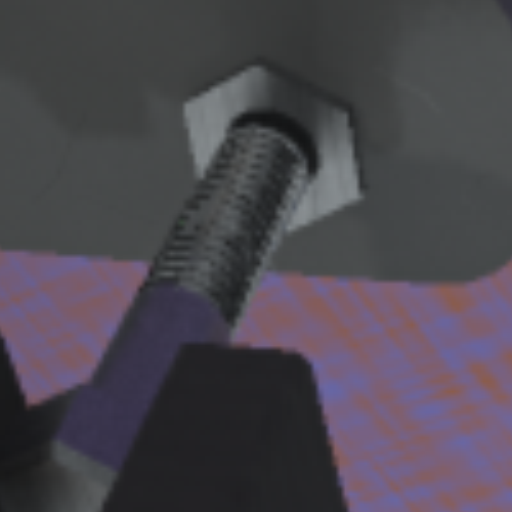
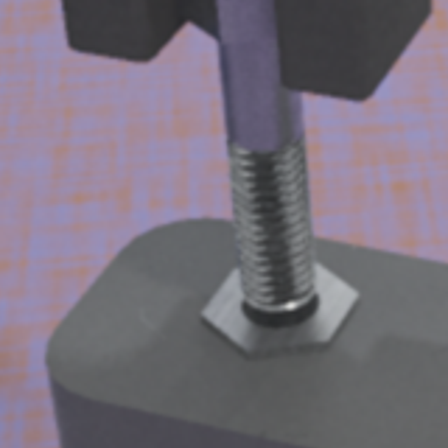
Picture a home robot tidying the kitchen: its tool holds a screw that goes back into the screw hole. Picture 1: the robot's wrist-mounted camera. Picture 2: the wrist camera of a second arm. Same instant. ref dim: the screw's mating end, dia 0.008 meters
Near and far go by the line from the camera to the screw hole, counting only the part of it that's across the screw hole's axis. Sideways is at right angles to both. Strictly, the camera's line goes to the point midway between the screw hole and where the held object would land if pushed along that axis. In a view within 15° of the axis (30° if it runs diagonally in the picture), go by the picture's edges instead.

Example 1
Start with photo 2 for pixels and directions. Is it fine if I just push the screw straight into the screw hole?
Yes. It's lined up and straight, so push it straight in.
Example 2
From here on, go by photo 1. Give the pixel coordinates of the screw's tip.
(264, 165)
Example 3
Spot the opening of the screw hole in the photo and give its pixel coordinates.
(271, 151)
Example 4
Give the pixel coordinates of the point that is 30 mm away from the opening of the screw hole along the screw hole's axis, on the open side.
(140, 405)
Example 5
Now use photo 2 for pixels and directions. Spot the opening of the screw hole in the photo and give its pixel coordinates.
(280, 303)
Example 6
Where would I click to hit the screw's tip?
(279, 289)
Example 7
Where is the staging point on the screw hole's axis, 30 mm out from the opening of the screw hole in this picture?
(259, 58)
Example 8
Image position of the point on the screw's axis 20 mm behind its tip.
(265, 128)
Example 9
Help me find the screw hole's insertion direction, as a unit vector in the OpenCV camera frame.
[-0.03, 0.82, 0.56]
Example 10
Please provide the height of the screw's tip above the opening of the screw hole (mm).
2
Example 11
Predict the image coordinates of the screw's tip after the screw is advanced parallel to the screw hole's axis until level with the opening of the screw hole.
(280, 303)
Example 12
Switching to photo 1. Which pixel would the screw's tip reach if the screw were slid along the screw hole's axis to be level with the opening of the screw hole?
(271, 151)
